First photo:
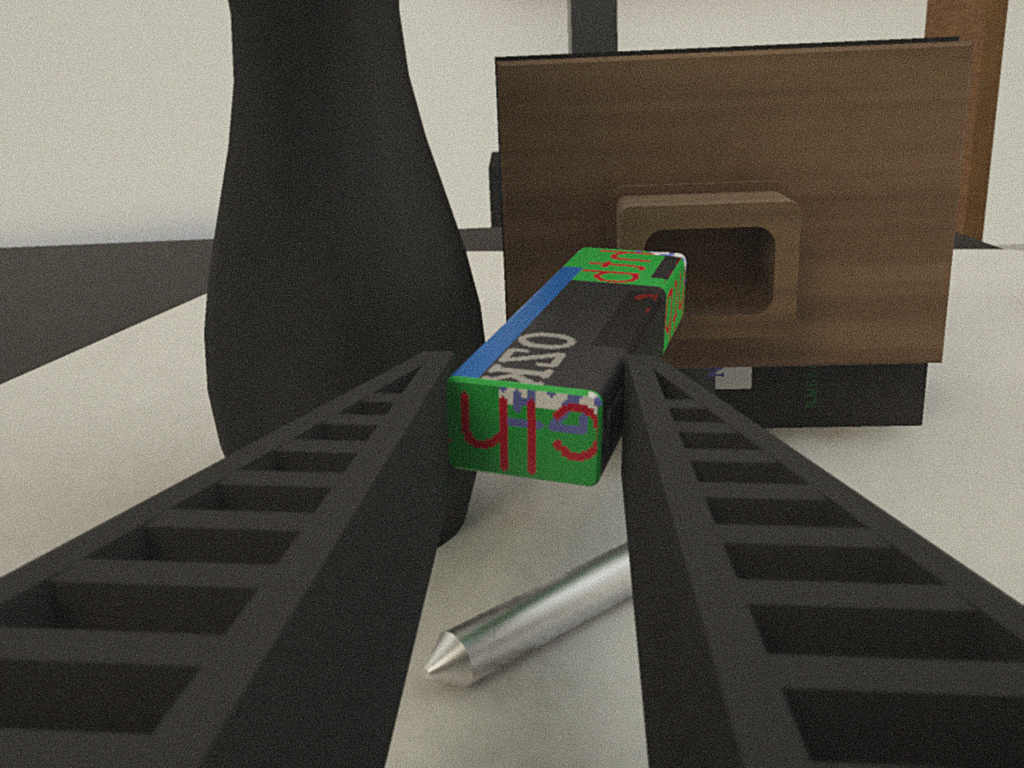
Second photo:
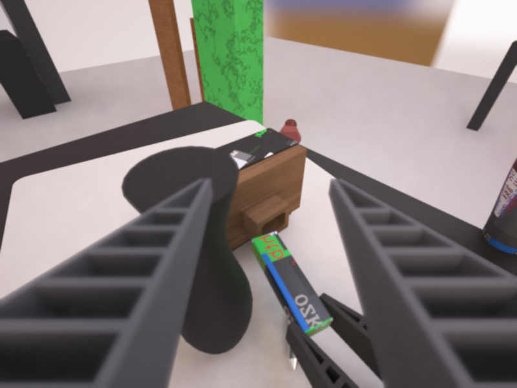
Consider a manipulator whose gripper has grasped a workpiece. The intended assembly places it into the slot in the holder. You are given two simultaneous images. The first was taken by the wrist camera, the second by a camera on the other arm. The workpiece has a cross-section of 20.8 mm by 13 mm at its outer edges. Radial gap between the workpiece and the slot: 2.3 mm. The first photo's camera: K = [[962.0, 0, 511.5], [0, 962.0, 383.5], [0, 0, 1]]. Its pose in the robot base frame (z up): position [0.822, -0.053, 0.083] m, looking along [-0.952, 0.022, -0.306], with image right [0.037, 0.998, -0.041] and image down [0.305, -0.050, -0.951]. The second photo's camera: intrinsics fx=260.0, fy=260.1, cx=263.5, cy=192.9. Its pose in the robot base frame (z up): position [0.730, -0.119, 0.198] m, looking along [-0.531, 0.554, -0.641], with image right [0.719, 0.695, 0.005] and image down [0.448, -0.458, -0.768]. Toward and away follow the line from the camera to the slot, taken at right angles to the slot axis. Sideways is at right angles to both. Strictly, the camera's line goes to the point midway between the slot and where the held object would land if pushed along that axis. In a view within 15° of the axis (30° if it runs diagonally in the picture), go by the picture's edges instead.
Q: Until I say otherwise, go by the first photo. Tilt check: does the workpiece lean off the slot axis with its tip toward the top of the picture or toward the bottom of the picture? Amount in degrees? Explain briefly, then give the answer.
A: Tip at (630, 282)
50 mm back along its center line: (563, 374)
If it were straight, that would be at (651, 355)
The difference has a component of 23.4 px toward the bottom of the picture
At about 6.62 px/mm, that's 23.4 / 6.62 = 3.5 mm
Its tail end leans asin(3.5 / 50) = 4° that way, so its tip points toward the top of the picture
So: 4 deg up

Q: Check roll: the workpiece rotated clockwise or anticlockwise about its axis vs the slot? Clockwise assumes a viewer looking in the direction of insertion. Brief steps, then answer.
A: Across its tip, its midline runs from (580, 279) to (682, 286)
Matched to the slot, that would run from (580, 281) to (683, 284)
So it's rolled about 2° clockwise
So: clockwise

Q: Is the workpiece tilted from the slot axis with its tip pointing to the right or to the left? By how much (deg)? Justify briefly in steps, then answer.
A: Tip at (630, 282)
50 mm back along its center line: (563, 374)
If it were straight, that would be at (651, 355)
The difference has a component of 86.4 px to the left
At about 6.94 px/mm, that's 86.4 / 6.94 = 12.4 mm
Its tail end leans asin(12.4 / 50) = 14° that way, so its tip points to the right
So: 14 deg right

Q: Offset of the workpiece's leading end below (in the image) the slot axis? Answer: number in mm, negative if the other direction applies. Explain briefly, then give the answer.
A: Tip at (630, 282), slot at (708, 272)
Gap along the axis ≈ 5.8 mm
Pushed straight in, it lands at (629, 276)
Its miss has a component of 5.1 px toward the bottom of the picture
Scale that way ≈ 5.0 px/mm
Offset = 5.1 / 5.0 = 1.0 mm
So: 1.0
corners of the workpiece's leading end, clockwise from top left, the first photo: (580, 248), (684, 255), (681, 317), (579, 308)
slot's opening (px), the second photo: (273, 225)
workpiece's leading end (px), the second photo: (263, 240)
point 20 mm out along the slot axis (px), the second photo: (291, 240)
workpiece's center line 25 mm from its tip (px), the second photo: (279, 266)
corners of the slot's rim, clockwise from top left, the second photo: (261, 225), (285, 210), (284, 225), (261, 240)
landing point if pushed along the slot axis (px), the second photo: (258, 235)

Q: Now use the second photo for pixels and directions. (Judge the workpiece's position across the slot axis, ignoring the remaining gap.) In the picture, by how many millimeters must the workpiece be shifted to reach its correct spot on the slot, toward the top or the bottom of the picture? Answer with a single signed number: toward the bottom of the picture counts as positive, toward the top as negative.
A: -13.6 mm

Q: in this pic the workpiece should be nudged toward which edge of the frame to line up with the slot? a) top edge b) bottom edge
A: a

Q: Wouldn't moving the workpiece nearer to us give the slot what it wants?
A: No

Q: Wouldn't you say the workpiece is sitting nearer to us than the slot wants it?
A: Yes
